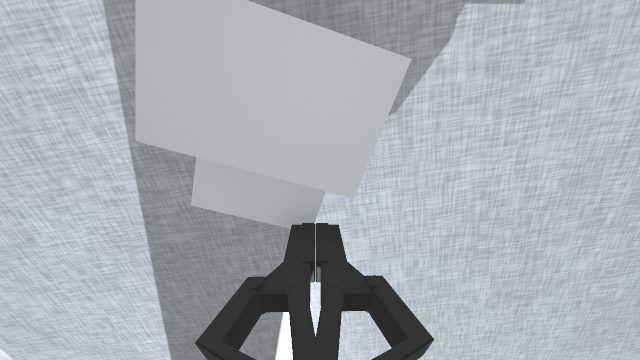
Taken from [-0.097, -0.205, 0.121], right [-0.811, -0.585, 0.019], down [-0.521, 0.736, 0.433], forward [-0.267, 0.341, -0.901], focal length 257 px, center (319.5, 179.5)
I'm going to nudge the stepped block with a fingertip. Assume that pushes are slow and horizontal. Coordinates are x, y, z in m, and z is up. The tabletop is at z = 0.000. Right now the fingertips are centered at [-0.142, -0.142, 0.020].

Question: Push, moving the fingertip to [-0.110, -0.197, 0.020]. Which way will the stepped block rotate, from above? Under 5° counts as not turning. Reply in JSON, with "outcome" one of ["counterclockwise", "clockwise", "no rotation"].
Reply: {"outcome": "counterclockwise"}

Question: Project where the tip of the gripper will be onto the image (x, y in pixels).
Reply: [331, 99]

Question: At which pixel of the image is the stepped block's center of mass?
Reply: [275, 115]

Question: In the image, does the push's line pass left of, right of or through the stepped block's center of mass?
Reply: Right of it
